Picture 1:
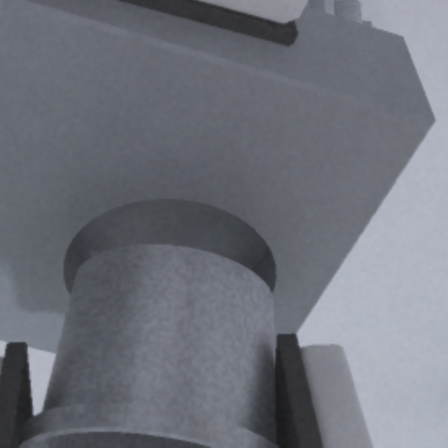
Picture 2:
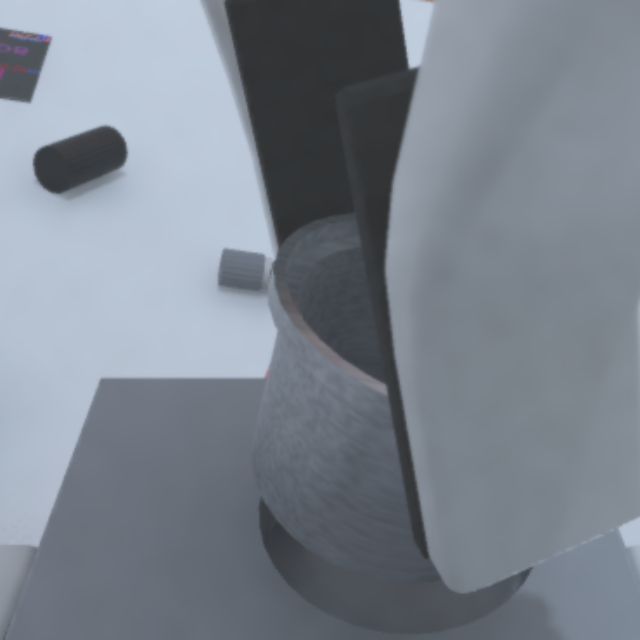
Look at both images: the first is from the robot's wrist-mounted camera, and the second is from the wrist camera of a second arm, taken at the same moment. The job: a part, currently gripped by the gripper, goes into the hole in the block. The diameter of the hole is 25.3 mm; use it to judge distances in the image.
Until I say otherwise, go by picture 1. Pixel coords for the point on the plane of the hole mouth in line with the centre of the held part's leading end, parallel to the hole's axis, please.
(173, 264)

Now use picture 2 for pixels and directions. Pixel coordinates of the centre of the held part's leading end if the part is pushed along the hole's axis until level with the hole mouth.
(374, 507)

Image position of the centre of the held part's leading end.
(375, 471)

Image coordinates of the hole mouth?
(398, 506)

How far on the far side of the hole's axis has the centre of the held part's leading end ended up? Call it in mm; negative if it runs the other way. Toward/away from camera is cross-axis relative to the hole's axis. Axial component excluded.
-0.3

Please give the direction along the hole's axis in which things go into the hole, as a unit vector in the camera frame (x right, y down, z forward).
[0.00, 0.92, 0.40]

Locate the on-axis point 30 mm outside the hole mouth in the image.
(410, 214)

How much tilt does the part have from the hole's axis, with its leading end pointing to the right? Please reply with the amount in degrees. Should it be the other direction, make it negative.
-14

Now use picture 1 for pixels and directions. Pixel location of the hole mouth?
(169, 276)

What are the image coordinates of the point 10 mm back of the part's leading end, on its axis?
(162, 387)

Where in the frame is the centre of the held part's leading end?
(173, 295)

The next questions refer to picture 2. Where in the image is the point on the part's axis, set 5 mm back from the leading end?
(391, 428)

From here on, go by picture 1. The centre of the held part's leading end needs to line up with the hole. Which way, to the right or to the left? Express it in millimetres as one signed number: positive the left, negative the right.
0.5

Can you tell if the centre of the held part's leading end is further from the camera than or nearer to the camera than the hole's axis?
Nearer

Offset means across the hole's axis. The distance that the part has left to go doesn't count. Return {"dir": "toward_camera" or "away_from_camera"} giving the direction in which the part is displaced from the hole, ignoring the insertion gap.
{"dir": "toward_camera"}
